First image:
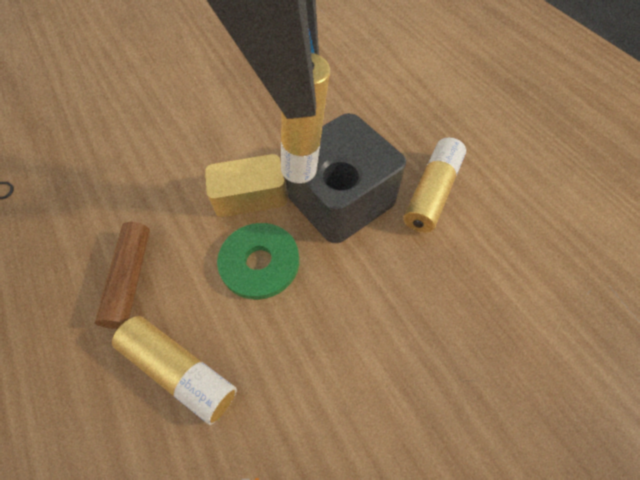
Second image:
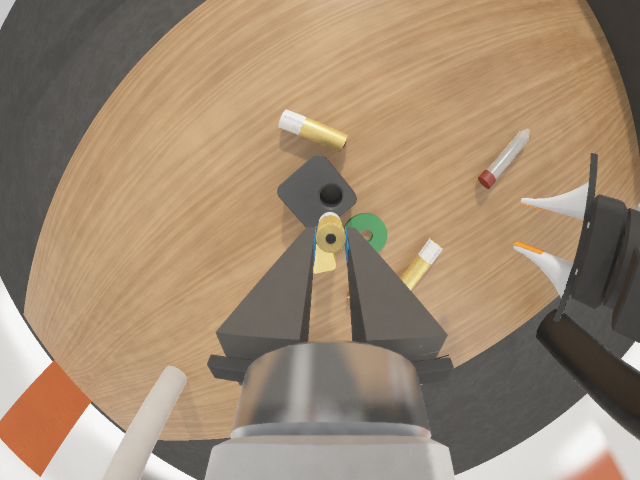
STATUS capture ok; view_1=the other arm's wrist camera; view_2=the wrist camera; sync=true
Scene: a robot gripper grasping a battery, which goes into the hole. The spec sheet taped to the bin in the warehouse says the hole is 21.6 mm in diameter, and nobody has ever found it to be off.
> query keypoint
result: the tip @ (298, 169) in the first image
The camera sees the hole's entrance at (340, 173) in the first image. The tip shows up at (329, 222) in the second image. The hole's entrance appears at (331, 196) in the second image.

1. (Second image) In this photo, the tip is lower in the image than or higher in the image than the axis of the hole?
lower
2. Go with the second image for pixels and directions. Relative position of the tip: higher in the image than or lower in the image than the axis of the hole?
lower
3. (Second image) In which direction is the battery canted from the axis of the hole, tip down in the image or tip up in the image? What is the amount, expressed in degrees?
7 degrees down
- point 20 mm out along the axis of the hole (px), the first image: (341, 150)
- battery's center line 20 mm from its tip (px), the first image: (300, 145)
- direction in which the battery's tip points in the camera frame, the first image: [-0.10, 0.48, 0.87]
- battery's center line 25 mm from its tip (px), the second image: (330, 227)
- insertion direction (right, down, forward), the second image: [0.04, -0.33, 0.94]
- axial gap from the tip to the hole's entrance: 2 mm
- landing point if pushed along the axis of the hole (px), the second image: (329, 222)
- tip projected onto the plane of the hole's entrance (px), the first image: (298, 171)
